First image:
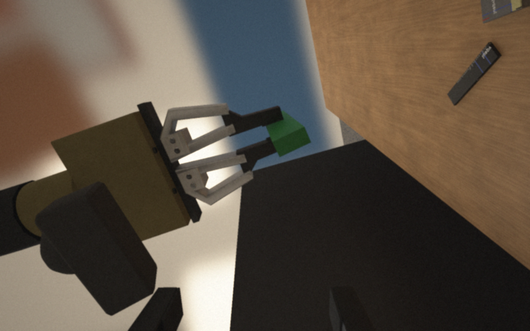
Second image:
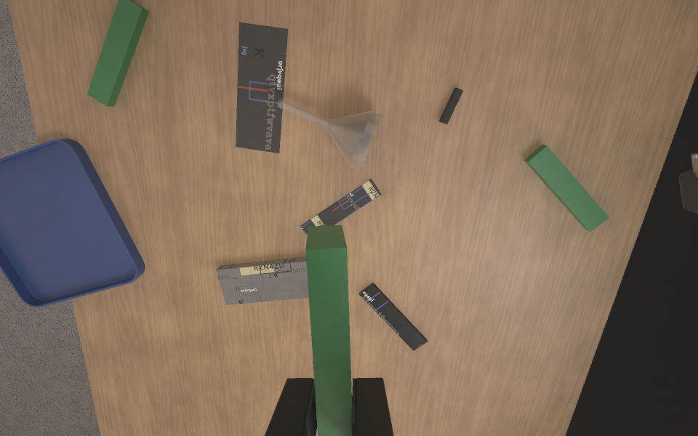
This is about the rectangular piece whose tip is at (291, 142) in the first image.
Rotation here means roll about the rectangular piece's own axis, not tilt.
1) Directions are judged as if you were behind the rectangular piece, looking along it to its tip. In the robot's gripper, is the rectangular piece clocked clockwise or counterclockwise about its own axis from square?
clockwise
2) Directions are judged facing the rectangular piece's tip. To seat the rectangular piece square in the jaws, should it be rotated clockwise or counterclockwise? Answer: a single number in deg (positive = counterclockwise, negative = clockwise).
-7
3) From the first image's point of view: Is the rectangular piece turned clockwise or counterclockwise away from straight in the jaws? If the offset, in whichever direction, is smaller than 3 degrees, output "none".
counterclockwise
